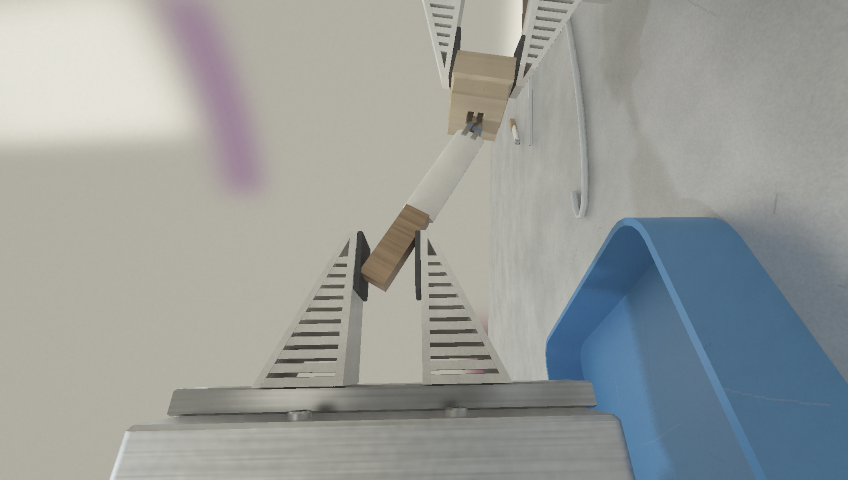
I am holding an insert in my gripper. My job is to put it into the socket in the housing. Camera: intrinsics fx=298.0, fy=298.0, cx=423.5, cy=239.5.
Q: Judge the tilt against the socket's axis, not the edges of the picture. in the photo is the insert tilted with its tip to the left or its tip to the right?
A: right
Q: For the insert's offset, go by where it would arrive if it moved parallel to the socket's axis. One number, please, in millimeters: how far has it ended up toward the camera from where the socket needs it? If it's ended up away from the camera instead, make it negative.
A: -2.1 mm
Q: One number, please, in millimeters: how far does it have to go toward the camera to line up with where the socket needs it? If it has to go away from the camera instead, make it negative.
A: +2.1 mm
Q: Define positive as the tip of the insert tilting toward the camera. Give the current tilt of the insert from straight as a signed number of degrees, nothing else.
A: -2
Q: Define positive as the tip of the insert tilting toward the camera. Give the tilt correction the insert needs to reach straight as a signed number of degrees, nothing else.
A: 2
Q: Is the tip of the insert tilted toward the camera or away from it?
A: away
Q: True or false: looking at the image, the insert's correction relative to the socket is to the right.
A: False
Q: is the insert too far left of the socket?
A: no
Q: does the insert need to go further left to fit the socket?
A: yes
